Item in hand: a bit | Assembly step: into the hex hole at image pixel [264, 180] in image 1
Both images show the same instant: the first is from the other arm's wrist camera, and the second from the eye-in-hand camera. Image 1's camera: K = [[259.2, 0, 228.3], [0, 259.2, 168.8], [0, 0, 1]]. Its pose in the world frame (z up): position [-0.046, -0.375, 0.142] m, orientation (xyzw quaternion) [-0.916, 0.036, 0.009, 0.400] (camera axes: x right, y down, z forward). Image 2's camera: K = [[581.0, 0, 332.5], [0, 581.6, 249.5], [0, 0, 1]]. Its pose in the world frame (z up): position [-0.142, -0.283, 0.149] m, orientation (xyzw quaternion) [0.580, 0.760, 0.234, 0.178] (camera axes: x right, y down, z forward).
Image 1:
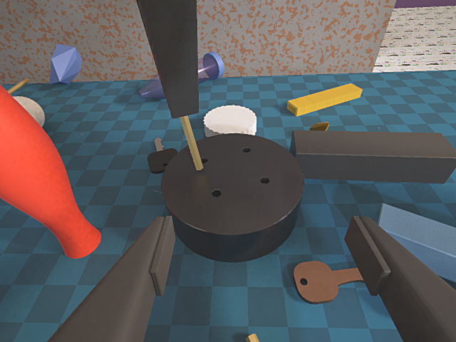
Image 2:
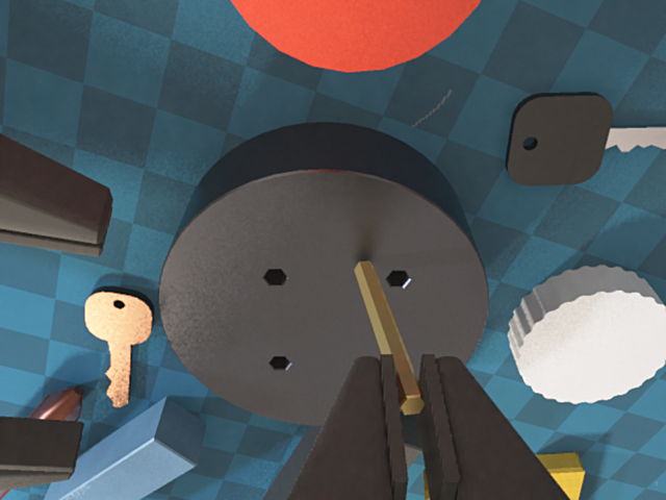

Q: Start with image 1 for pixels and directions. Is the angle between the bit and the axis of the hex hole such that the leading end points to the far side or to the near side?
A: near side
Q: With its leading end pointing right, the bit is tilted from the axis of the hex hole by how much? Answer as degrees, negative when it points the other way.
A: 7
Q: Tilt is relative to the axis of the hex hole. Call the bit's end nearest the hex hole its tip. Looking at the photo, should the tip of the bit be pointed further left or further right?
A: It should be pointed further left.
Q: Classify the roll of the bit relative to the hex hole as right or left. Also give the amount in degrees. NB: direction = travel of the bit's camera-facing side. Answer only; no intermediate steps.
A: right, 1°
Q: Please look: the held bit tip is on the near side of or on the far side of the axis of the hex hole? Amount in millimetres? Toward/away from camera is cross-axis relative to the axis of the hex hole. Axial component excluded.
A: far side, 11.7 mm
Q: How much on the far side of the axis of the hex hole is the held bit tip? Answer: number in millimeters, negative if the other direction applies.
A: 11.7
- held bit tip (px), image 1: (199, 168)
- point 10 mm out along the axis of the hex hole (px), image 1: (265, 167)
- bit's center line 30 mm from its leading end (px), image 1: (186, 126)
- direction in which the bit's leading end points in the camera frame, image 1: [0.18, 0.78, 0.60]
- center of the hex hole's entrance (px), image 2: (279, 363)
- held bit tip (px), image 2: (364, 268)
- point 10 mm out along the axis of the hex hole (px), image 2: (277, 390)
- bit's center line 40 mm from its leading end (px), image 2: (401, 374)
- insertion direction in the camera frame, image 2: [0.00, -0.56, 0.83]
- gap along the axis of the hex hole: 1.9 mm
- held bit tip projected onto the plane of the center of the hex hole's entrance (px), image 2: (363, 264)
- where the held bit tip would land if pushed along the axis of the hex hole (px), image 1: (200, 170)
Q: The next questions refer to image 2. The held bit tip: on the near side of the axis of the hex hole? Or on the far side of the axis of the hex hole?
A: near side
